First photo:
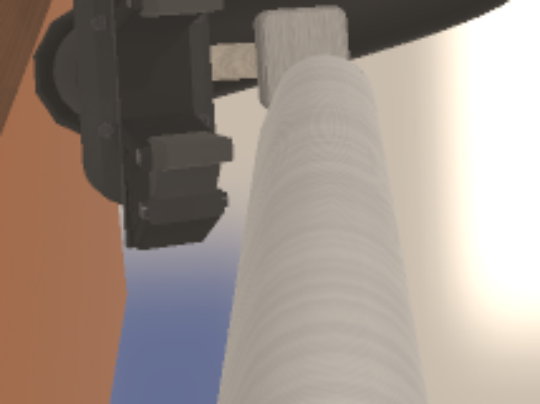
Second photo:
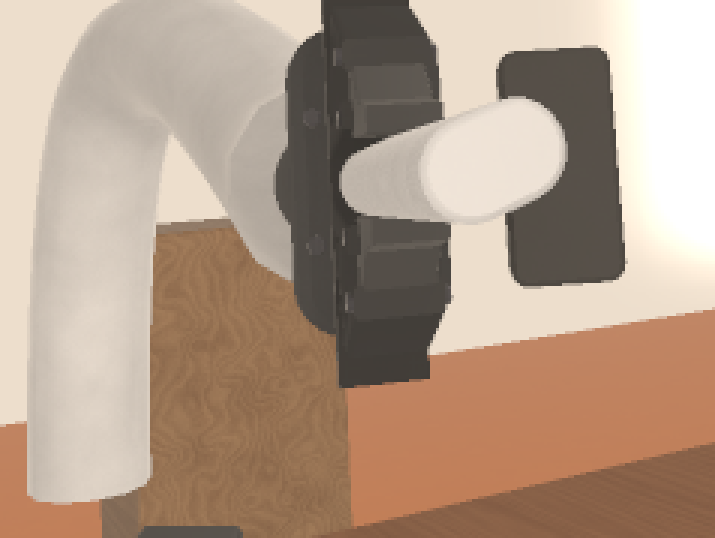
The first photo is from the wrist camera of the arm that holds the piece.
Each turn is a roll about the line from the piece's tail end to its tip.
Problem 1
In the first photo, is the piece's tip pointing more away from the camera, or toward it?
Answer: Away
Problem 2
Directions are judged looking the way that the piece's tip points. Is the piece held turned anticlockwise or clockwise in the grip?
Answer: Clockwise
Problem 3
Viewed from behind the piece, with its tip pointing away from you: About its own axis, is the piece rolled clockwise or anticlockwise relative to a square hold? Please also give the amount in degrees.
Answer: Clockwise, 20.8 degrees
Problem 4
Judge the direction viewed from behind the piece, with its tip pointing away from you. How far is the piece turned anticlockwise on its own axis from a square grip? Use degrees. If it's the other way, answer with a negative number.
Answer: -20.8
